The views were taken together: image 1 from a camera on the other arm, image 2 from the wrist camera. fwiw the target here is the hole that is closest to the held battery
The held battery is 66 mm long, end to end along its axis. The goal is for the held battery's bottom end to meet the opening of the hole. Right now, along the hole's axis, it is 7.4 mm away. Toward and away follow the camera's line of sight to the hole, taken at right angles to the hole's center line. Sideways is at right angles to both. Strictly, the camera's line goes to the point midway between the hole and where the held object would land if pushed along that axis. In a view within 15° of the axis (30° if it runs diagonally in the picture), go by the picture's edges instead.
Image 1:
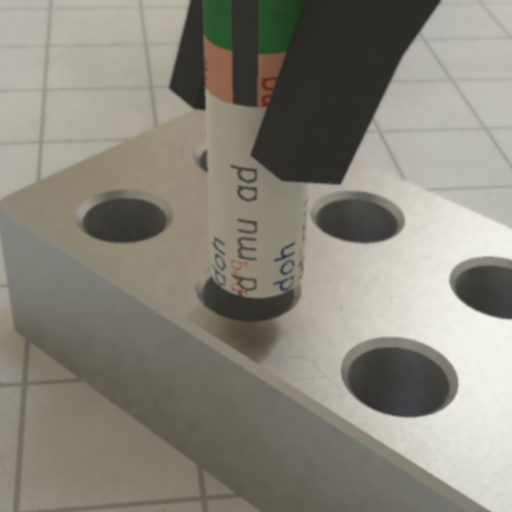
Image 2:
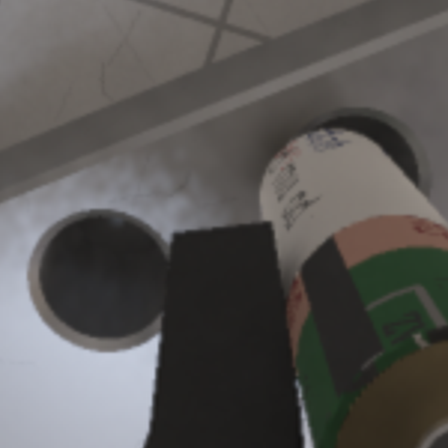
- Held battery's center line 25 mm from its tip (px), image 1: (258, 159)
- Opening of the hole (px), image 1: (248, 287)
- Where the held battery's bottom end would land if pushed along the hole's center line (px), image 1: (255, 299)
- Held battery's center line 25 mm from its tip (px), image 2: (361, 260)
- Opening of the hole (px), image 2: (353, 185)
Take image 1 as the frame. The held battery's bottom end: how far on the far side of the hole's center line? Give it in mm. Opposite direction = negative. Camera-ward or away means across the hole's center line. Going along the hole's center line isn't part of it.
-3.8
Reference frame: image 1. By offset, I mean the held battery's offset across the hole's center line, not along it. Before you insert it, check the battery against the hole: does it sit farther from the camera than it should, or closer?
Closer
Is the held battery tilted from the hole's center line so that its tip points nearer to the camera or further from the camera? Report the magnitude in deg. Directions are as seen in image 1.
0 degrees
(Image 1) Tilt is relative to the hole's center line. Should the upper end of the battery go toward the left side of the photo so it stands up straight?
No
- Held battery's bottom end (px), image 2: (330, 198)
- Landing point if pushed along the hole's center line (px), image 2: (323, 182)
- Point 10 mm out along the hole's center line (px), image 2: (364, 207)
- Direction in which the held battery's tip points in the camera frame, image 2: [-0.07, -0.17, 0.98]
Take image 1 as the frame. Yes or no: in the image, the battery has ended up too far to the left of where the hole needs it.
No
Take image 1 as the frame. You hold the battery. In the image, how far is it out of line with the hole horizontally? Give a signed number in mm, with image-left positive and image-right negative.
-1.6 mm
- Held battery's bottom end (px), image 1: (257, 269)
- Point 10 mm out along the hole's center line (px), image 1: (250, 247)
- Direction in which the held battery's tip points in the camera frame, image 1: [-0.01, 0.78, 0.63]
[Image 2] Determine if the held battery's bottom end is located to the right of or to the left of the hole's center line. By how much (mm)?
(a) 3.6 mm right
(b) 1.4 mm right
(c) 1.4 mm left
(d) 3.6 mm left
d
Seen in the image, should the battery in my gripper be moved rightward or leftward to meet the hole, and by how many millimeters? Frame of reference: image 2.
Rightward, 3.6 mm
